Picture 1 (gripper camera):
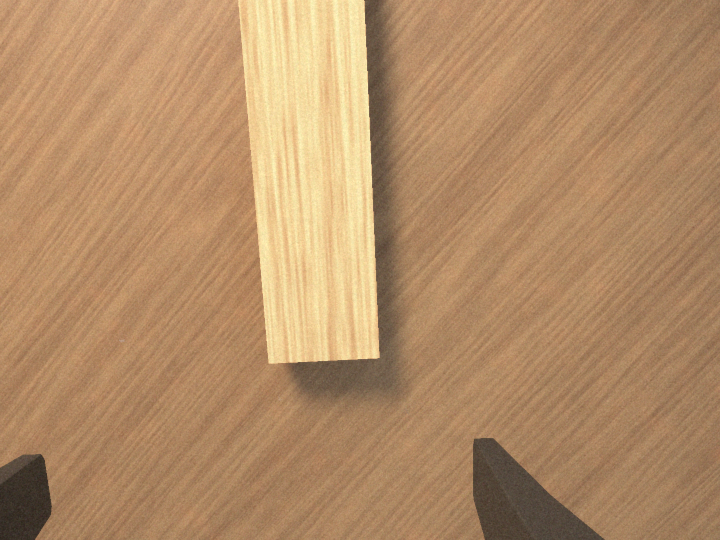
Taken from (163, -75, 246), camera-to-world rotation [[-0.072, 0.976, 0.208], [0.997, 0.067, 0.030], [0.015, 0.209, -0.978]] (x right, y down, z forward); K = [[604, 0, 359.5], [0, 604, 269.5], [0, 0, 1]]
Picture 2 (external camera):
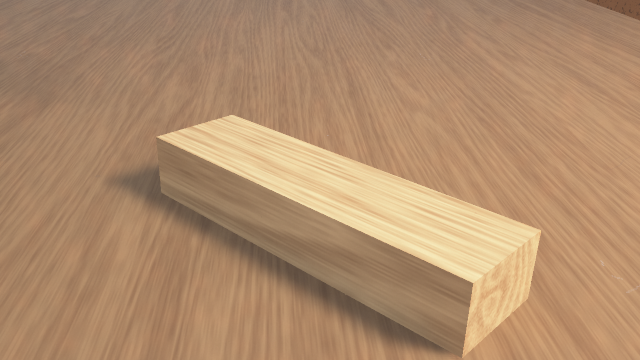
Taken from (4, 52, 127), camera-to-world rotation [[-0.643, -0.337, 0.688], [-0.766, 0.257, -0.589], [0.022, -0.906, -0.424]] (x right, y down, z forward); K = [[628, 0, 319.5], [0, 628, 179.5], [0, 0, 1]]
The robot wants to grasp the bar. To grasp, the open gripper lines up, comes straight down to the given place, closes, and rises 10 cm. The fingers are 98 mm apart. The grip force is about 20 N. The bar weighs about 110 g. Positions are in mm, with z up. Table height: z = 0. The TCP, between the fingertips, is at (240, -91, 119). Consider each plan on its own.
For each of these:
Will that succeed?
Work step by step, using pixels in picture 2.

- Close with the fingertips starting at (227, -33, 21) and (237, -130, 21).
Open fingertips: (116, 176) and (295, 120)
Their height above the table: 21 mm
Way in: clear.
The fingers overlap it by 6 mm from their tips.
Width at the pads: 42 mm
Once gripped, the pads press on it head-on.
Weight: about 110 g
Center of mass: (320, 208), 64 mm horizontally from the middle of where it's gripped
The pads can hold that.
Answer: Yes

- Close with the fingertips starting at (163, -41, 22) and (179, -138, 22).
Open fingertips: (221, 232) and (390, 150)
Their height above the table: 22 mm
Way in: clear.
The fingers overlap it by 5 mm from their tips.
Width at the pads: 42 mm
Once gripped, the pads press on it head-on.
Weight: about 110 g
Center of mass: (320, 208), 2 mm horizontally from the middle of where it's gripped
The pads can hold that.
Answer: Yes

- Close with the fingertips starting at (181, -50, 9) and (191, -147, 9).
Open fingertips: (216, 235) and (383, 163)
Their height above the table: 9 mm
Way in: clear.
The fingers overlap it by 17 mm from their tips.
Width at the pads: 43 mm
Once gripped, the pads press on it head-on.
Weight: about 110 g
Center of mass: (320, 208), 17 mm horizontally from the middle of where it's gripped
The pads can hold that.
Answer: Yes

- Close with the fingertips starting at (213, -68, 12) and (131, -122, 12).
Open fingertips: (213, 187) and (449, 224)
Their height above the table: 12 mm
Way in: a finger hits the bar at (217, 148).
Answer: No

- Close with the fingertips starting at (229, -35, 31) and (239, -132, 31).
Open fingertips: (117, 152) and (296, 100)
Their height above the table: 31 mm
Way in: clear.
Between the pads: nothing. They close 4 mm short of it.
Answer: No

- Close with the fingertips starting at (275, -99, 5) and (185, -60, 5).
Open fingertips: (202, 141) and (234, 232)
Their height above the table: 5 mm
Way in: a finger hits the bar at (250, 180).
Answer: No
